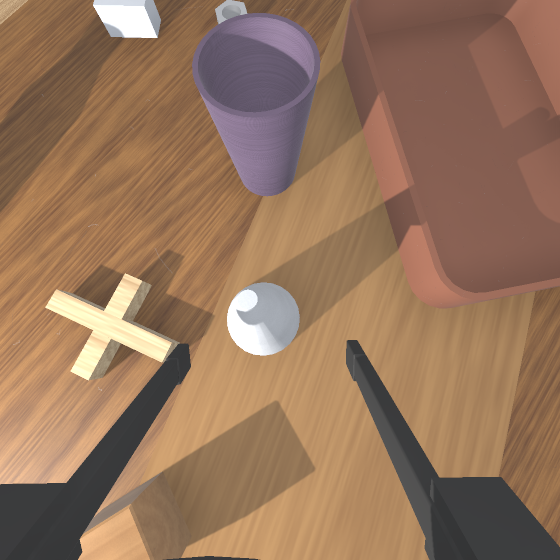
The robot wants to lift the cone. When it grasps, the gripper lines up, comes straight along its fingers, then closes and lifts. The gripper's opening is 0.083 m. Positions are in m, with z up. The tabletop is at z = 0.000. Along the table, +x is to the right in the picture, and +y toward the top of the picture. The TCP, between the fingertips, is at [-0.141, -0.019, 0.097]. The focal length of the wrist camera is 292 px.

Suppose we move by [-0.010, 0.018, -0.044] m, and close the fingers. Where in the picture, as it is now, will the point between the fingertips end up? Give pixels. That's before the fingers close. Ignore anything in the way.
[258, 325]

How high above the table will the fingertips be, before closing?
0.054 m

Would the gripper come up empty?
No.
